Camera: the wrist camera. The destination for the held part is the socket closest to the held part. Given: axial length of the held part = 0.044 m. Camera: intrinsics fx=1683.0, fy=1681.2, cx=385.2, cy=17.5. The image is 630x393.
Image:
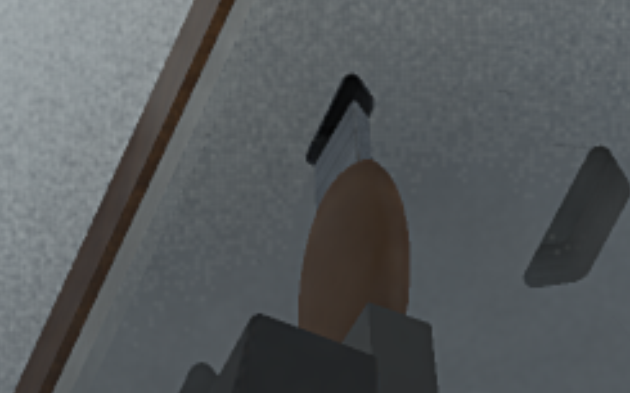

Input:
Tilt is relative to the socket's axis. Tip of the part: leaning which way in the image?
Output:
Right
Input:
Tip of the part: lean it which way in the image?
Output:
Left
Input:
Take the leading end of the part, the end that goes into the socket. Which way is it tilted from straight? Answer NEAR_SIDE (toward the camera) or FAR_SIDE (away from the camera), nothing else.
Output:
NEAR_SIDE
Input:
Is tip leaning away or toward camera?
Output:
toward
